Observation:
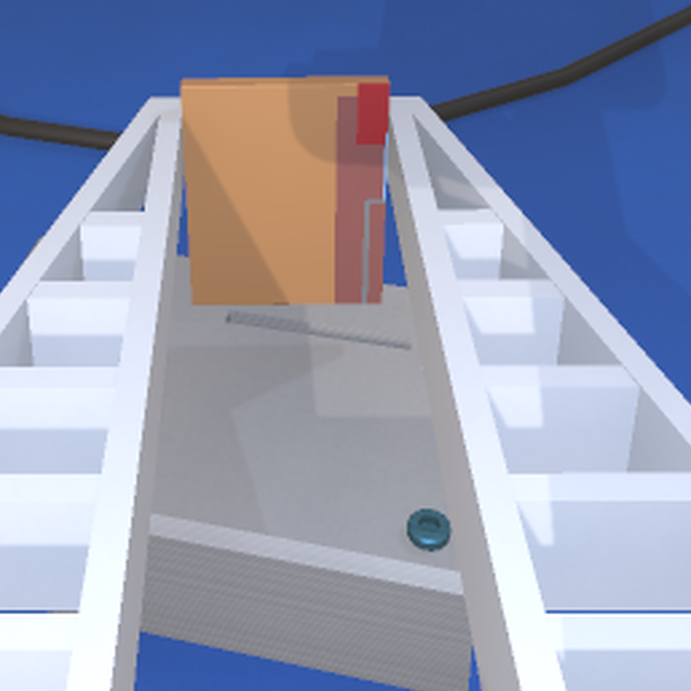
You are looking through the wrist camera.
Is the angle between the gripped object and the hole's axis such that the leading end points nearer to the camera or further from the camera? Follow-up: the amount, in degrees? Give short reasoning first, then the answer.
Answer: Leading end at (286, 300)
30 mm back along its center line: (285, 95)
If it were straight, that would be at (285, 95)
The difference has a component of 0.0 px nearer to the camera
At about 4.35 px/mm, that's 0.0 / 4.35 = 0.0 mm
Its top leans asin(0.0 / 30) = 0° that way
=> 0°

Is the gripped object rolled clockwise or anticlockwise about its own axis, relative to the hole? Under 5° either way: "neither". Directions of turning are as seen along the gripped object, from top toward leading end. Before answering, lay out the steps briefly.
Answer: Across its leading end, its midline runs from (192, 301) to (381, 299)
Matched to the hole, that would run from (195, 287) to (380, 313)
So it's rolled about 13° anticlockwise
=> anticlockwise

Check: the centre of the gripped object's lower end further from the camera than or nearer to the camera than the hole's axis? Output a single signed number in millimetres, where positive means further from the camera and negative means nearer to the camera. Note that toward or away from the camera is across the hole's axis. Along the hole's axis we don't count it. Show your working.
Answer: Leading end at (286, 300), hole at (317, 329)
Gap along the axis ≈ 5.4 mm
Pushed straight in, it lands at (286, 333)
Its miss has a component of 4.3 px nearer to the camera
Scale that way ≈ 5.26 px/mm
Offset = 4.3 / 5.26 = 0.8 mm
=> -0.8
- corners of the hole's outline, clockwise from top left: (229, 309), (413, 337), (410, 349), (224, 321)
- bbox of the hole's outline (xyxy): [224, 309, 413, 349]
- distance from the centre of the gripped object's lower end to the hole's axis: 4.1 mm
